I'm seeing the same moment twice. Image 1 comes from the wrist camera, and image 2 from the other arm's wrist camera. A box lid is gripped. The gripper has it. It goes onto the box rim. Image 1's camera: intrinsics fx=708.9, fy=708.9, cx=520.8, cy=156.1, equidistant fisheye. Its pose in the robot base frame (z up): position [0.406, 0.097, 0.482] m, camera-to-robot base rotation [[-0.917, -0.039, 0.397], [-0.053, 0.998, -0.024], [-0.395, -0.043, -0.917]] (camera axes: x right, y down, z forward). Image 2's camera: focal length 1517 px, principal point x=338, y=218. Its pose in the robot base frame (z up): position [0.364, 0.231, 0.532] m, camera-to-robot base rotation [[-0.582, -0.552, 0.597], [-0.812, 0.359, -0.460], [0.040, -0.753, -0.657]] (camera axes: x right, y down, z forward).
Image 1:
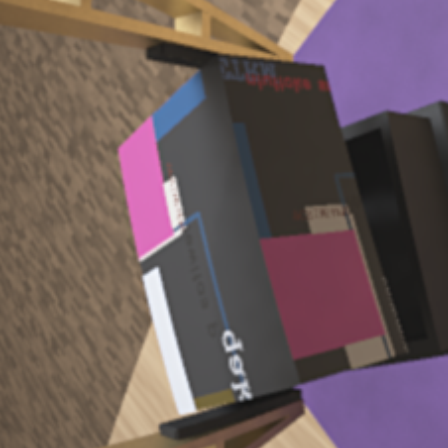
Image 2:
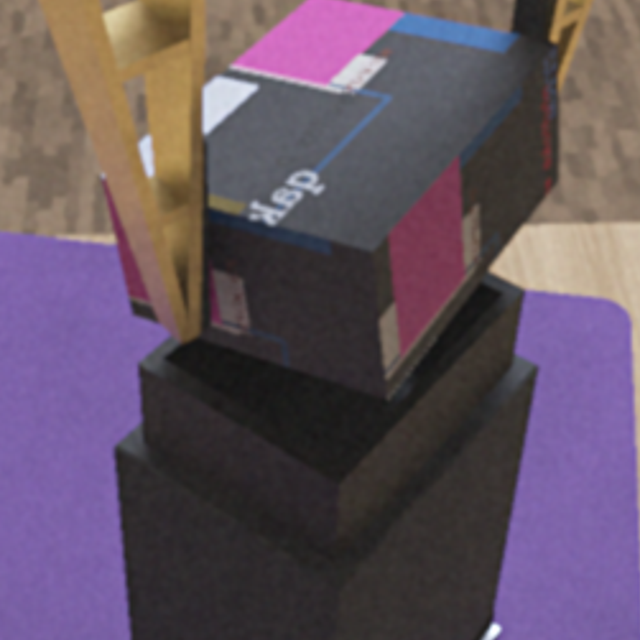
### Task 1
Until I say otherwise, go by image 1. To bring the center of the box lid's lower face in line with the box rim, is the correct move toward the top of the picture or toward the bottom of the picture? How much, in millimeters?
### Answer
Down, 3.4 mm
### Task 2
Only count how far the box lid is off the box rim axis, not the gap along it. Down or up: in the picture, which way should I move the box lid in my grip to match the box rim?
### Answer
down
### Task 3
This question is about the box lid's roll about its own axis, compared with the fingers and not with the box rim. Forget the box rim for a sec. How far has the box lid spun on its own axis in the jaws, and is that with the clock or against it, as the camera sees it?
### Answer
19 degrees against the clock
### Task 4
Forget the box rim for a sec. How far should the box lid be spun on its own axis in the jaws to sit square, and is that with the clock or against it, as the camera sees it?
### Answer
19 degrees with the clock
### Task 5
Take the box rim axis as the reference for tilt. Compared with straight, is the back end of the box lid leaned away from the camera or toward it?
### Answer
Away from the camera
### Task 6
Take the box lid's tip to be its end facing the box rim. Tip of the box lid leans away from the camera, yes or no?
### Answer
No
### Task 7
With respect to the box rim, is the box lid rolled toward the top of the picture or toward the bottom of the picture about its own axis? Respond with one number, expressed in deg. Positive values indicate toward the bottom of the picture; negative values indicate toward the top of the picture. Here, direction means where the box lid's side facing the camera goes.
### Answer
-6
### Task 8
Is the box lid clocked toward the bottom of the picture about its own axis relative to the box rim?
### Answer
No
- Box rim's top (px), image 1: x=341, y=248
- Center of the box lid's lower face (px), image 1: x=295, y=238
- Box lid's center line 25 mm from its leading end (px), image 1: x=200, y=248
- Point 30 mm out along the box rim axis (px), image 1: x=253, y=257
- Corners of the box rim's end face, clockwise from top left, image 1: x=260, y=159, x=386, y=109, x=440, y=351, x=304, y=372
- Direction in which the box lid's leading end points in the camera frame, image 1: [0.54, 0.00, 0.84]
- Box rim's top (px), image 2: x=338, y=324
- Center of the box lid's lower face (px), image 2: x=354, y=246
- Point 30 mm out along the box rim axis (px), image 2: x=345, y=191
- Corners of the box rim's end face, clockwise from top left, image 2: x=137, y=363, x=337, y=193, x=525, y=288, x=339, y=485
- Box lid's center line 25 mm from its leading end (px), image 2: x=340, y=119
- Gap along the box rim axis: 15.9 mm
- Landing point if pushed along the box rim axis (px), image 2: x=350, y=314
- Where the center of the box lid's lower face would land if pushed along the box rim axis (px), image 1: x=338, y=234
